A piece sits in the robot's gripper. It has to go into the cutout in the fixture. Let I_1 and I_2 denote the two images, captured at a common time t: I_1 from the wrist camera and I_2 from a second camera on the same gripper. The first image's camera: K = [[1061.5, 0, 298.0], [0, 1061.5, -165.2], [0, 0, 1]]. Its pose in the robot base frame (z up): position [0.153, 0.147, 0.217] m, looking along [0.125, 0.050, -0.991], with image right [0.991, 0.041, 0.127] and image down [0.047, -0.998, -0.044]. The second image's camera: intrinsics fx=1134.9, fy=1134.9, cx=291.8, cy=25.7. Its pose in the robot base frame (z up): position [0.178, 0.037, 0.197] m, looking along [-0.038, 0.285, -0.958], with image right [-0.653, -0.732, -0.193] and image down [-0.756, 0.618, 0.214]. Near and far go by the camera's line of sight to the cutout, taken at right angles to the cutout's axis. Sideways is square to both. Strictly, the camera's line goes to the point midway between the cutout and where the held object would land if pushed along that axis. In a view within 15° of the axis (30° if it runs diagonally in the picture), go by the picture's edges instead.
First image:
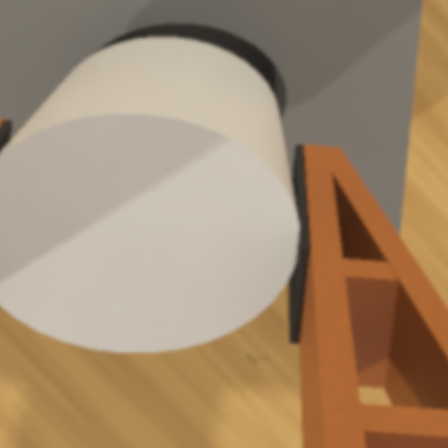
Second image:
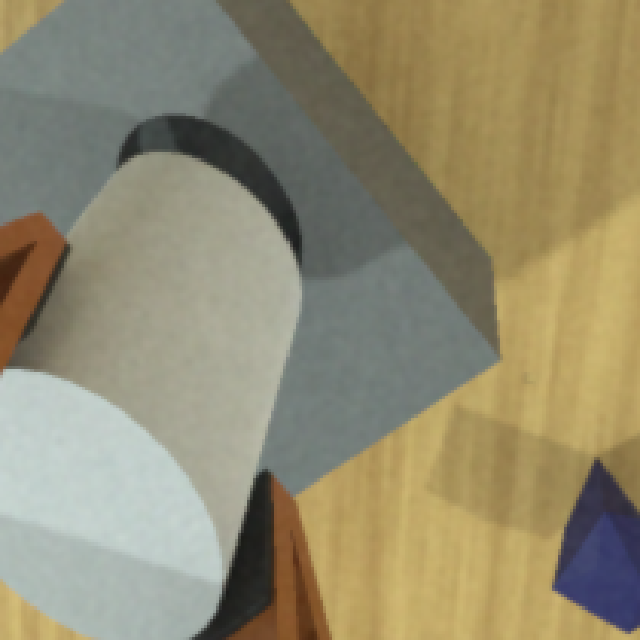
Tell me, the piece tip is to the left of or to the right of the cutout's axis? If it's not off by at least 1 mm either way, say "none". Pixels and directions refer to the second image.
right
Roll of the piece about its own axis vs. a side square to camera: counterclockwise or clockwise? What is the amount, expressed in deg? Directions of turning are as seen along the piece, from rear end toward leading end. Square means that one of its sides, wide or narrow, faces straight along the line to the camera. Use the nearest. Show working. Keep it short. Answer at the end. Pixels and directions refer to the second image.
Across its leading end, its midline runs from [124, 164] to [276, 342]
Square to the camera, that would run from [94, 202] to [309, 306]
So it's rolled about 26° clockwise
Answer: 26° clockwise
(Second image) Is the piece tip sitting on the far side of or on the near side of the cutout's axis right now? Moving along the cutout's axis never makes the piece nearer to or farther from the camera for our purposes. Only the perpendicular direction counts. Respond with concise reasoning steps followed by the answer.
The second image: leading end at [201, 254], cutout at [208, 214]
The first image: leading end at [167, 116], cutout at [182, 96]
Let g be the gap along the axis, d the offset away from the second image's camera, and s the offset to the right in the second image
s ≈ 2.2 mm
In the second image it looks 5.3 mm out along the axis: 0.39 g + 0.92 d - 0.02 s = 5.3
In the first image it looks 2.7 mm out along the axis: 0.27 g - 0.94 d + 0.22 s = 2.7
Solving: g = 11.5 mm, d = 0.9 mm
Answer: far side
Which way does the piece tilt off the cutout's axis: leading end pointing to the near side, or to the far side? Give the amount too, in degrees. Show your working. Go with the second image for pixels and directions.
If it were straight, the piece would be seen about 25° from end-on
It's seen about 30° from end-on
Its rear end leans 30 - 25 = 5° to the far side, so its leading end points to the near side
Answer: 5° to the near side
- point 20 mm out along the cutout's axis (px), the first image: [184, 134]
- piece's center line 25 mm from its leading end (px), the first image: [154, 159]
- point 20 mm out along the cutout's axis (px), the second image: [177, 263]
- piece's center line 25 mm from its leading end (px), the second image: [155, 350]
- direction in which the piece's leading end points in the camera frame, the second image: [0.15, -0.27, 0.95]
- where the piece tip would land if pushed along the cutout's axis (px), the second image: [218, 226]
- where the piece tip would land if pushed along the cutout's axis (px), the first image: [167, 95]
